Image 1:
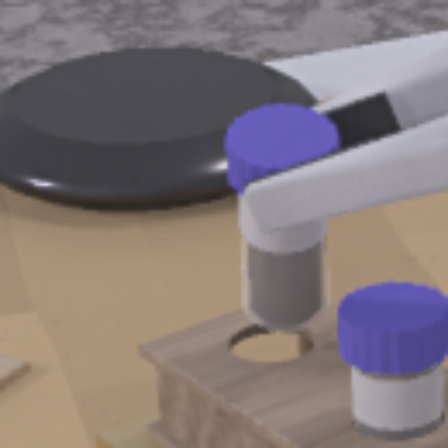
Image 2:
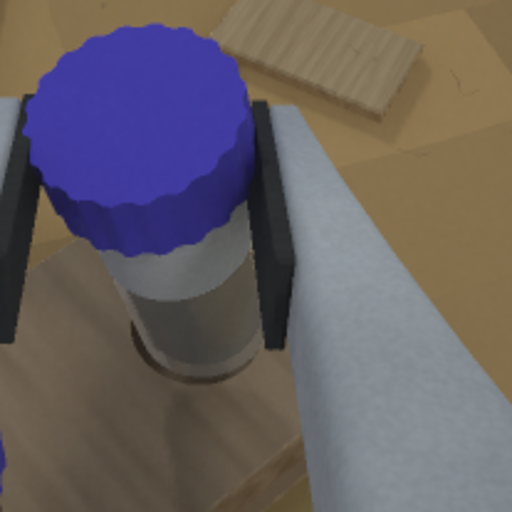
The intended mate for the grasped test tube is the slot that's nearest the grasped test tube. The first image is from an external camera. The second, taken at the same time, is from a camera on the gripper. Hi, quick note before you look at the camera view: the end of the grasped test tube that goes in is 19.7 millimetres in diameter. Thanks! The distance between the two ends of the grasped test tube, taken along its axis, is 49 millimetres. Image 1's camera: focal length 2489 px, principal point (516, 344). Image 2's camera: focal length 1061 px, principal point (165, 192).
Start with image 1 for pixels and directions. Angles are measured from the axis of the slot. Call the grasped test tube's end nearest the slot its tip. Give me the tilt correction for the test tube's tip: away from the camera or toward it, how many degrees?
Toward the camera, 13.2°
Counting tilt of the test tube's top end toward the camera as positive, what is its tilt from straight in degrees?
13.2°
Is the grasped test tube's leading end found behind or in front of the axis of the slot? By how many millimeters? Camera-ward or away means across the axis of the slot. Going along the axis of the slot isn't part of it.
0 mm
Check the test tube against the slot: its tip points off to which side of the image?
Left
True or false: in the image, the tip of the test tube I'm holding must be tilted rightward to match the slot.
True
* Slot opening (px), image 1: (272, 341)
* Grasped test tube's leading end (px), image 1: (286, 307)
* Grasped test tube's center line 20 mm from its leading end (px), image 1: (284, 240)
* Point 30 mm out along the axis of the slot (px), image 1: (265, 224)
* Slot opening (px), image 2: (197, 324)
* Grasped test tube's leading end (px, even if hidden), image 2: (206, 316)
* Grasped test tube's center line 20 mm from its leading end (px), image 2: (181, 246)
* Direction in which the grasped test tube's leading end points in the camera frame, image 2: [0.19, 0.55, 0.82]
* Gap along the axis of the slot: 8 mm
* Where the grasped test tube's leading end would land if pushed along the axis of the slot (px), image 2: (203, 345)
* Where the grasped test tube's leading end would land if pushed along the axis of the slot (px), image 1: (288, 339)
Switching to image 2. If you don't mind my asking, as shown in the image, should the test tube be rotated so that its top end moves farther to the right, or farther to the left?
Its top end should move 12.4° farther to the right.
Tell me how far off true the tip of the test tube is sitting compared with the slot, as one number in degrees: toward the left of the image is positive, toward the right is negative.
-12.4°
